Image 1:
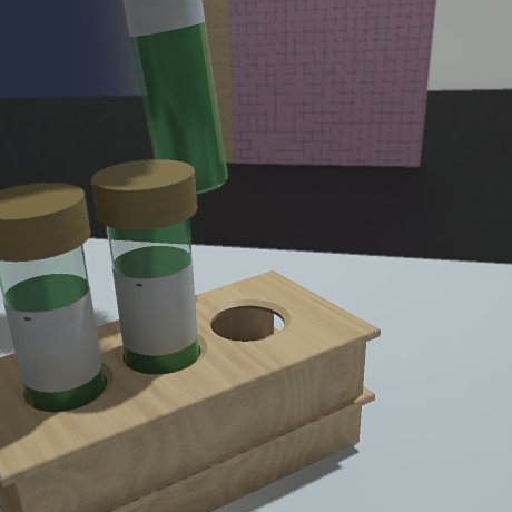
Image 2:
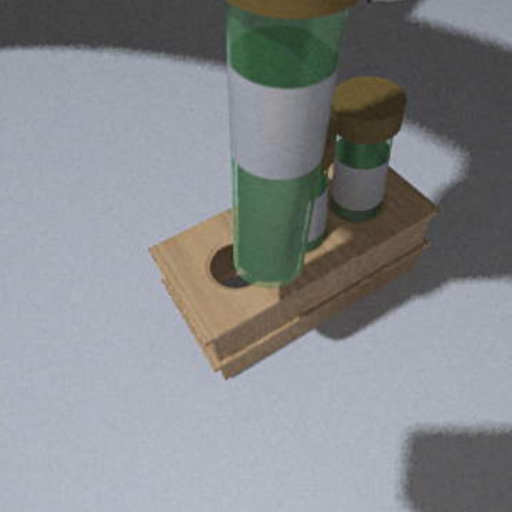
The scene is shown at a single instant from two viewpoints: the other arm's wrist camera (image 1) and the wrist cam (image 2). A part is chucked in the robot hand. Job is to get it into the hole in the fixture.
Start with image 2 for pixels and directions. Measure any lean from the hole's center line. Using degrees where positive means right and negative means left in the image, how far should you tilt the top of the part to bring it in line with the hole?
-6°
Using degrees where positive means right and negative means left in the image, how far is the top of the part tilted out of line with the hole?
6°
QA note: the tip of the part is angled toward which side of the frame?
Left
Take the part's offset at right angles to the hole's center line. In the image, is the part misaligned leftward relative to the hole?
No
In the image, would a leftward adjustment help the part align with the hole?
Yes
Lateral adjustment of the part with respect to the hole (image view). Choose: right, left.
Left
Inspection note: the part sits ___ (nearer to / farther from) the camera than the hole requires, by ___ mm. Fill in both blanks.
Nearer to, 28.5 mm
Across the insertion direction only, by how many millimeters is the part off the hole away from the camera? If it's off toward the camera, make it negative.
-28.5 mm
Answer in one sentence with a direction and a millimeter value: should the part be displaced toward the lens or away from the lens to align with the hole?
It should be displaced 28.5 mm away from the lens.
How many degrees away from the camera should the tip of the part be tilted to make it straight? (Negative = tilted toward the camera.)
-2°
